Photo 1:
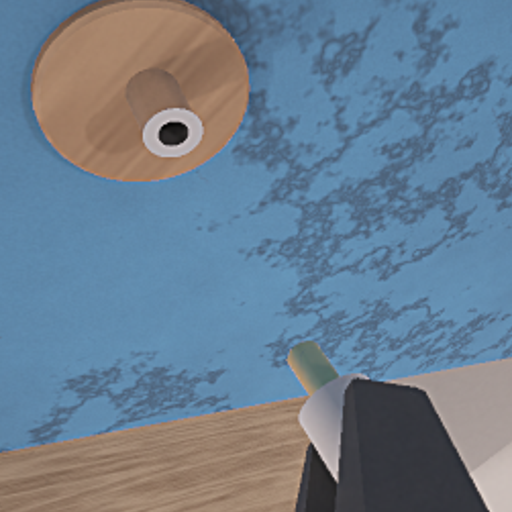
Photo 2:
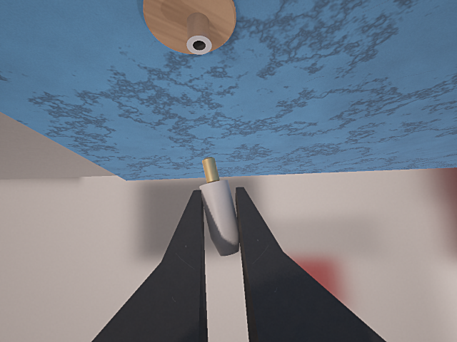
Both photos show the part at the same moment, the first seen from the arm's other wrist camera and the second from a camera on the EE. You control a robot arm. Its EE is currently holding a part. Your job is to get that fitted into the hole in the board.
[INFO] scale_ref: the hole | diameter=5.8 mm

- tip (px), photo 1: (300, 349)
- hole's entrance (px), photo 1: (173, 133)
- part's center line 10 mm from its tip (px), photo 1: (331, 396)
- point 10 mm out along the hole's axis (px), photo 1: (191, 170)
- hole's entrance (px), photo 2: (199, 45)
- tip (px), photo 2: (208, 158)
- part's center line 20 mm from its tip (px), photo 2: (218, 205)
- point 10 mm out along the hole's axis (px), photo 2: (200, 65)
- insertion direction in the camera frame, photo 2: [-0.07, -0.98, 0.18]
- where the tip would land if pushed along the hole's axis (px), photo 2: (201, 49)
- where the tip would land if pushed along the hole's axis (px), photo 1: (187, 129)
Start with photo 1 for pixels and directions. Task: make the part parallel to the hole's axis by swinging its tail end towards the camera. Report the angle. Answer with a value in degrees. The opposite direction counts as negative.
-8
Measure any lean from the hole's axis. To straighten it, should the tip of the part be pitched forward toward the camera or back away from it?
The tip should be pitched forward toward the camera.
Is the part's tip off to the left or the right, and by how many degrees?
The left, 6°
